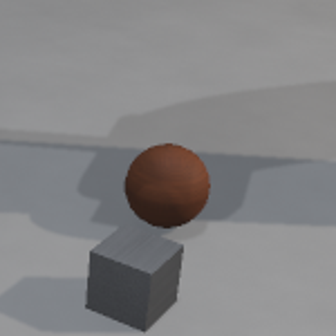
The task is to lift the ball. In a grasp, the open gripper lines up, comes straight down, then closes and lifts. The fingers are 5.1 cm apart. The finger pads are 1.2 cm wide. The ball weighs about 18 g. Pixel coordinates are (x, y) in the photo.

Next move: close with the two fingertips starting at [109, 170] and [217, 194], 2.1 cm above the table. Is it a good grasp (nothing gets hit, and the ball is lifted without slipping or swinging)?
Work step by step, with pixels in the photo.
Way in: clear.
The fingers overlap it by 1.7 cm from their tips.
Width at the pads: 3.8 cm
Once gripped, the pads press on it about 10° from head-on.
Weight: about 18 g
Center of mass: [167, 185], 0.1 cm horizontally from the middle of where it's gripped
The pads can hold that.
Answer: Yes
